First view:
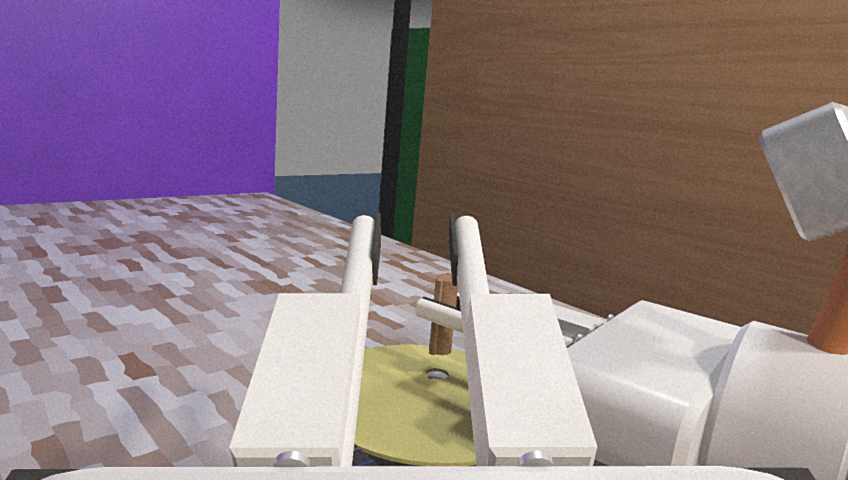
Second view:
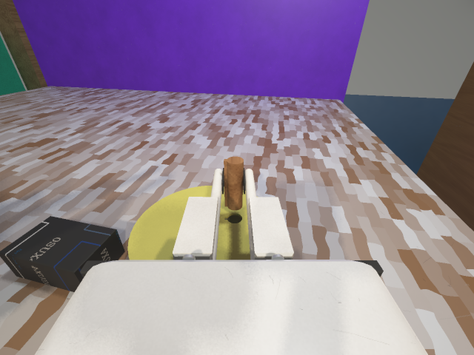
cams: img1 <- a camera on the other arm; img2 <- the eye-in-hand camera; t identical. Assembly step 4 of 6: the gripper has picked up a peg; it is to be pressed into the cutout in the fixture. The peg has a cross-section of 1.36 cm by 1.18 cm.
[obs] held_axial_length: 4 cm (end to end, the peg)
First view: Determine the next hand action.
It's lined up and straight, so guide it straight in.
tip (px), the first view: [439, 350]
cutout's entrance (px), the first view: [437, 373]
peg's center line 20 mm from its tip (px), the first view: [443, 314]
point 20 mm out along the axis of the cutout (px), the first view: [440, 338]
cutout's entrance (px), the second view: [234, 218]
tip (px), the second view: [234, 205]
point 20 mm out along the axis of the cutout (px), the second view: [234, 198]
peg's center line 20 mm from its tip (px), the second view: [235, 184]
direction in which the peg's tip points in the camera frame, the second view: [-0.01, 0.85, 0.52]
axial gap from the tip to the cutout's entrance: 1.32 cm
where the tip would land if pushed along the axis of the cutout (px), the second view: [234, 218]
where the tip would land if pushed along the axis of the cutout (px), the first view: [437, 373]
